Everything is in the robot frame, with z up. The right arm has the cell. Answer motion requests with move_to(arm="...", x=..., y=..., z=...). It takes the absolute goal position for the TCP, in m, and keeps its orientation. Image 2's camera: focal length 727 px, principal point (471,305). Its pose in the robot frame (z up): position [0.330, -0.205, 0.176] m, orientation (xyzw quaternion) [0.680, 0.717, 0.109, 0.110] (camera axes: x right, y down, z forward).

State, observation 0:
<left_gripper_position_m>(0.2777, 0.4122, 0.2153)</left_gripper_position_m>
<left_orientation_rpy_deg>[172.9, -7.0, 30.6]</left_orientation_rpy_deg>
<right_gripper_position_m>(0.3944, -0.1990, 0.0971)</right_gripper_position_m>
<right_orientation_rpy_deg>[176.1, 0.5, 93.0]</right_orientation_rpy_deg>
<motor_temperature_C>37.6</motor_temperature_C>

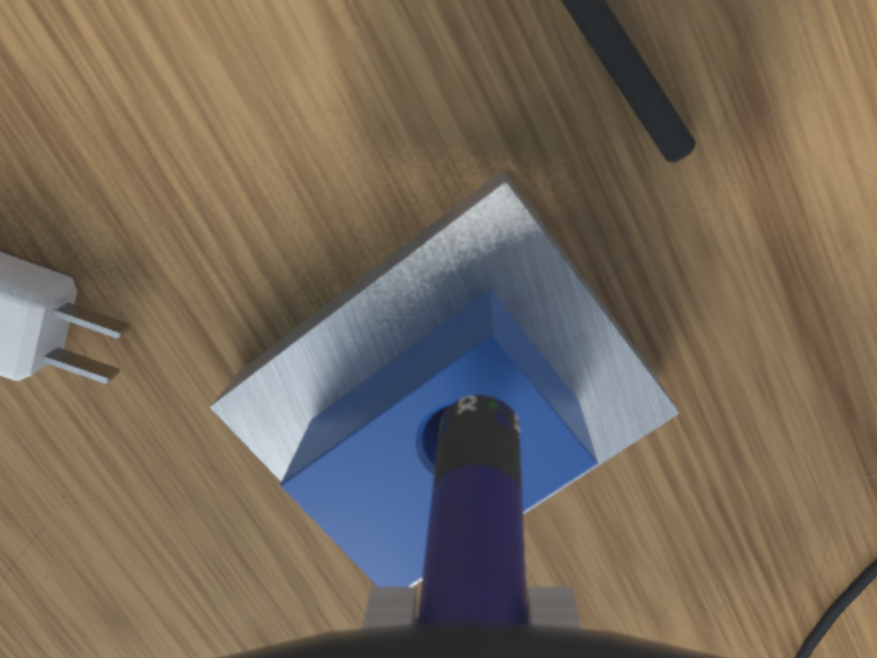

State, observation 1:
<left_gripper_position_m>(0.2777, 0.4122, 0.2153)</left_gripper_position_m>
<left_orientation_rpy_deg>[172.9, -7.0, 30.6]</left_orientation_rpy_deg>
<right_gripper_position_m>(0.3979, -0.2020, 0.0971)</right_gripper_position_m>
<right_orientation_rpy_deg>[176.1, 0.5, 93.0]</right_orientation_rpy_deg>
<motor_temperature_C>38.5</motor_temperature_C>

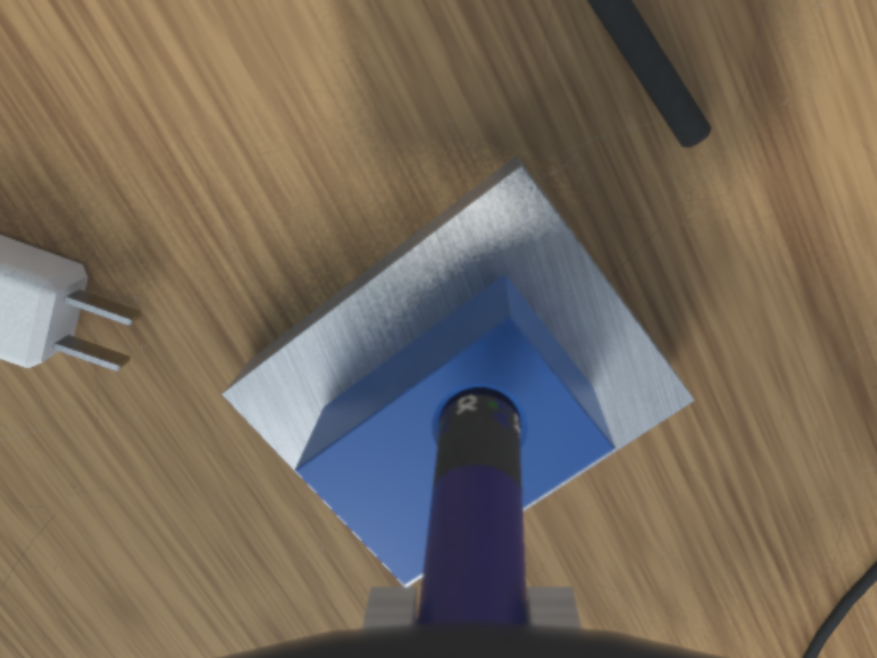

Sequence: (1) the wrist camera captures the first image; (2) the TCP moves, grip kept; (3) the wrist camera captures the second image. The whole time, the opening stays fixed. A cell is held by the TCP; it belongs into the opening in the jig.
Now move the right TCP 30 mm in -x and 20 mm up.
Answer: move_to(arm="right", x=0.3679, y=-0.2020, z=0.1171)
